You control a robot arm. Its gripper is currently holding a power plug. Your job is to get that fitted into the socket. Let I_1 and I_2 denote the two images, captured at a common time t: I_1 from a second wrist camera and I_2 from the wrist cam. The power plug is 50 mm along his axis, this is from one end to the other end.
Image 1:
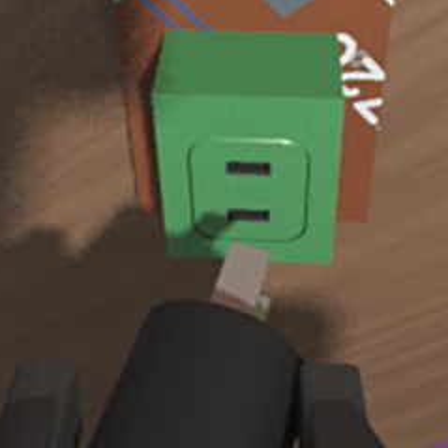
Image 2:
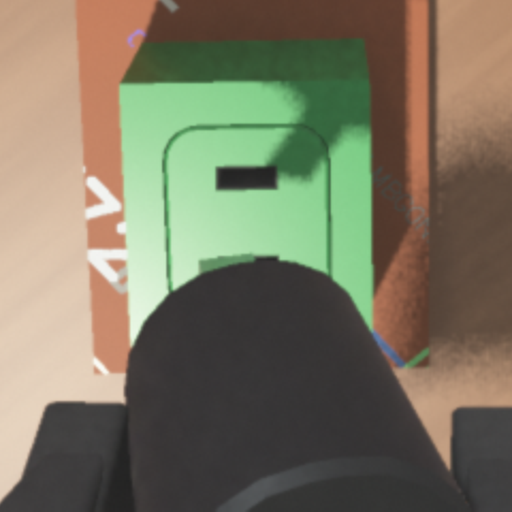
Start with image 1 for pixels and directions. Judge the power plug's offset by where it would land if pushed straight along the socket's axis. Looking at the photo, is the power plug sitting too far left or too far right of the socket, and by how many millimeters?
Too far right, 1.3 mm

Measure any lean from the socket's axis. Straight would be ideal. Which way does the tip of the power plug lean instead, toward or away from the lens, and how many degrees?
Toward the lens, 2°

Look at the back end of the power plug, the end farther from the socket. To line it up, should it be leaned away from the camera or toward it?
Toward it

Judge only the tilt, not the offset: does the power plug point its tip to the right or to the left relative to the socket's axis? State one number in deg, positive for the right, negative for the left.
14

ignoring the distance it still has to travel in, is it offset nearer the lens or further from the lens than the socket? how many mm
nearer the lens, 2.1 mm

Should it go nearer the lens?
No

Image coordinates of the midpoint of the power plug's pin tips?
(251, 271)

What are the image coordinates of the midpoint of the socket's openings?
(248, 192)

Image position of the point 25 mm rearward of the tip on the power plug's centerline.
(203, 419)

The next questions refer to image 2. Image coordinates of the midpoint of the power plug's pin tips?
(226, 312)

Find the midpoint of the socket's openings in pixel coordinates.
(248, 223)

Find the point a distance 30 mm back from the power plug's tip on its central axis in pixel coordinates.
(278, 472)

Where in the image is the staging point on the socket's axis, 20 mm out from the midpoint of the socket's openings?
(237, 301)

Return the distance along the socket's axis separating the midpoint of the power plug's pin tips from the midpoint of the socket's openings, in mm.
18.9 mm

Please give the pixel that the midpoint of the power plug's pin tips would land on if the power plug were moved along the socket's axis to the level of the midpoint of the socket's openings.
(238, 237)

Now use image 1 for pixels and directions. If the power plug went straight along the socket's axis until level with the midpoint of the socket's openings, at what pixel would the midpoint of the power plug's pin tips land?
(255, 185)
